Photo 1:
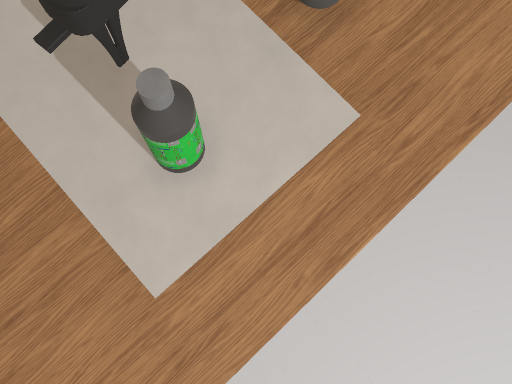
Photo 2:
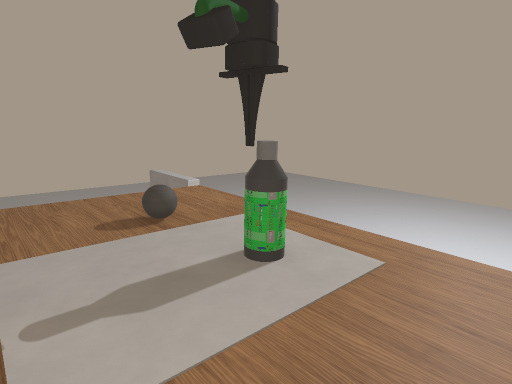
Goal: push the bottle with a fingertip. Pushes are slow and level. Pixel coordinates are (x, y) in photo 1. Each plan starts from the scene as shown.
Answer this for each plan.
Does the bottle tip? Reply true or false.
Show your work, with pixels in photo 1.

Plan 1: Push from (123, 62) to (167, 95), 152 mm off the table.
Center of mass: (170, 126)
The push is 152 mm up, and the edge of the base is 29 mm past the center of mass.
Tipping takes table friction over about 0.2, and most tables have more.
Answer: true

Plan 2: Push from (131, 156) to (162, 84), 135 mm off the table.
Center of mass: (170, 126)
The push is 135 mm up, and the edge of the base is 29 mm past the center of mass.
Tipping takes table friction over about 0.2, and most tables have more.
Answer: true
